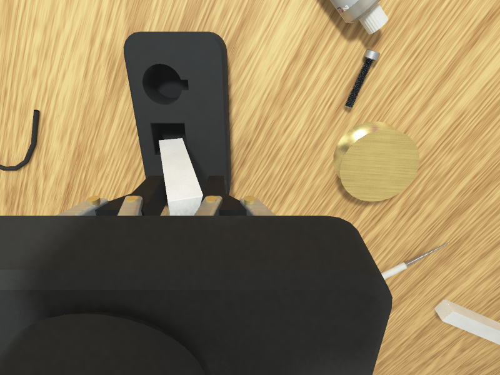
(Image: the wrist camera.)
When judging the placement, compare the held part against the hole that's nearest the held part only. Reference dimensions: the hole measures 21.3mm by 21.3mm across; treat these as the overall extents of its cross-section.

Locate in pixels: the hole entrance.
[169, 139]

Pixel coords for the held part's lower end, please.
[171, 149]

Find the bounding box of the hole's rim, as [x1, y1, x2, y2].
[150, 123, 187, 155]

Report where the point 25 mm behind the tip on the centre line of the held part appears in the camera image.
[175, 164]

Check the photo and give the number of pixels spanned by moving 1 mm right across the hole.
1.5

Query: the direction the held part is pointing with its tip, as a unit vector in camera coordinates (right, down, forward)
[-0.30, -0.44, 0.84]

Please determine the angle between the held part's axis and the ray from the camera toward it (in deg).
20.2

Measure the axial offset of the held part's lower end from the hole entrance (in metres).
0.0033

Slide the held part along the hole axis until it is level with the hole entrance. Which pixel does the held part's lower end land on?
[173, 148]

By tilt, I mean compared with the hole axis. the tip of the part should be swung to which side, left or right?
right

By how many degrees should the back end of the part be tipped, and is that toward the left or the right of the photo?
17.7°, toward the left.

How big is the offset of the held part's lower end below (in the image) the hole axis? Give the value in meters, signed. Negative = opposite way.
+0.0058

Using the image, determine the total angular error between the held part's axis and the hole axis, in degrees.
17.7
